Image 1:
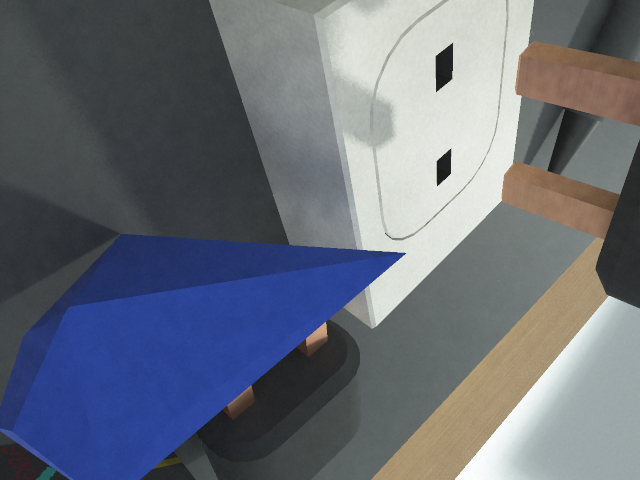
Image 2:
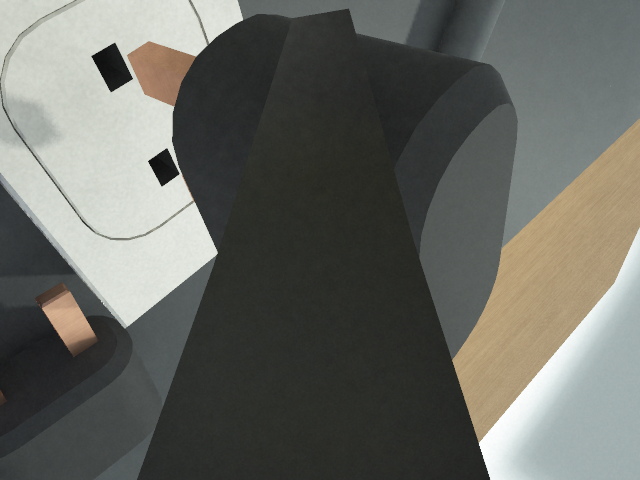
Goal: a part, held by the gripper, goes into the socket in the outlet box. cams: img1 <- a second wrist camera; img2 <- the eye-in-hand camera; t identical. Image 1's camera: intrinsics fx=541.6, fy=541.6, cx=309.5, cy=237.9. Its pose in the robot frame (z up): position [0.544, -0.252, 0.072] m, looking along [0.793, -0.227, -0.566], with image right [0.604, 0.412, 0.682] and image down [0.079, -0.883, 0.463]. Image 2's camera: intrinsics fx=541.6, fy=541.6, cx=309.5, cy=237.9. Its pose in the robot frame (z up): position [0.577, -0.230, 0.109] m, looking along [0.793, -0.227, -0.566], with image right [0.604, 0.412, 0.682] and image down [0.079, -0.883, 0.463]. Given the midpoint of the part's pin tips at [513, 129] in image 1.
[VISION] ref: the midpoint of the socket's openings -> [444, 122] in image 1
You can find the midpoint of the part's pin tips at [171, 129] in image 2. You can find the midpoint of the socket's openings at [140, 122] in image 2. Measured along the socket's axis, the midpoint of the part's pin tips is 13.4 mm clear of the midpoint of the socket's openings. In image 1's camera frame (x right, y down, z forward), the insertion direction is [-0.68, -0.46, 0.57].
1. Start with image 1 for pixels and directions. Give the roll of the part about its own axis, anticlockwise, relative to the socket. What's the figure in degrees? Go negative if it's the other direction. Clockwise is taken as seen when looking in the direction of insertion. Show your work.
Across its tip, its midline runs from [504, 193] to [524, 47]
Matched to the socket, that would run from [505, 192] to [523, 48]
So it's rolled about 1° clockwise
Final answer: -1

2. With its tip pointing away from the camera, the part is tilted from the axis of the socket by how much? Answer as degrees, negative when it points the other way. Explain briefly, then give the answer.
If it were straight, the part would be seen about 68° from end-on
It's seen about 73° from end-on
Its rear end leans 73 - 68 = 5° further from the camera, so its tip points nearer to the camera
Final answer: -5

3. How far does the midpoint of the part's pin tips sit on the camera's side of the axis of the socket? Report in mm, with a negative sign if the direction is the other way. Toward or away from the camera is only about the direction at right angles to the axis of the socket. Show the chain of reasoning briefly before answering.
Image 1: tip at [513, 129], socket at [444, 122]
Image 2: tip at [171, 129], socket at [140, 122]
Let g be the gap along the axis, d the offset away from image 1's camera, and s the offset downward in image 1
s ≈ -3.1 mm
In image 1 it looks 10.3 mm out along the axis: 0.88 g + 0.47 d + 0.01 s = 10.3
In image 2 it looks 4.4 mm out along the axis: 0.57 g + 0.77 d + 0.29 s = 4.4
Solving: g = 13.3 mm, d = -3.0 mm
Final answer: +3.0

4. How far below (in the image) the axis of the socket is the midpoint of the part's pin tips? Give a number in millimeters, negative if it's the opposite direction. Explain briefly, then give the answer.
Tip at [513, 129], socket at [444, 122]
Gap along the axis ≈ 13.4 mm
Pushed straight in, it lands at [443, 102]
Its miss has a component of 18.3 px toward the top of the picture
Scale that way ≈ 5.98 px/mm
Offset = 18.3 / 5.98 = 3.1 mm
Final answer: -3.1

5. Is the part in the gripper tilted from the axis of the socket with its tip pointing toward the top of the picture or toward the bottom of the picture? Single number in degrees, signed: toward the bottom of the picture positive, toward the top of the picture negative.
+5
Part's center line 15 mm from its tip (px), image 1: [613, 158]
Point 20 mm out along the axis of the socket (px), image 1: [548, 165]
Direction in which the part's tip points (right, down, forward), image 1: [-0.76, -0.39, 0.52]
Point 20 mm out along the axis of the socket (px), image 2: [205, 165]
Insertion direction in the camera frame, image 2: [-0.68, -0.46, 0.57]
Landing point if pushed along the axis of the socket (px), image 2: [129, 102]

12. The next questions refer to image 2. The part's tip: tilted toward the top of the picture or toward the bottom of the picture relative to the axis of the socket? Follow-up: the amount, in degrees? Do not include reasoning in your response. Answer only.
Down, 6°

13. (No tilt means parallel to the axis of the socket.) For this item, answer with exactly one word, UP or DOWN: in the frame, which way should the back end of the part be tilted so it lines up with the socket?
DOWN
